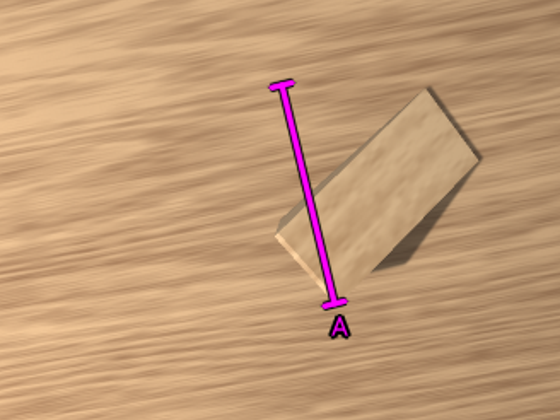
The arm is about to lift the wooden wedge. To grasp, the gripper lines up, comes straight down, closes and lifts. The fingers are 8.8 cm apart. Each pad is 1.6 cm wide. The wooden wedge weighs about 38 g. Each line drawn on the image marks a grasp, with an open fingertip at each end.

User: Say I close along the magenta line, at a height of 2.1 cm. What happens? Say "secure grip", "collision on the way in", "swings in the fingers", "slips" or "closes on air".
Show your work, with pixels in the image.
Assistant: Open fingertips: [281, 85] and [334, 303]
Way in: clear.
The fingers overlap it by 1.7 cm from their tips.
Width at the pads: 4.1 cm
Once gripped, the pads press on it about 10° from head-on.
Weight: about 38 g
Center of mass: [358, 213], 2.1 cm horizontally from the middle of where it's gripped
The pads can hold that.
Answer: secure grip
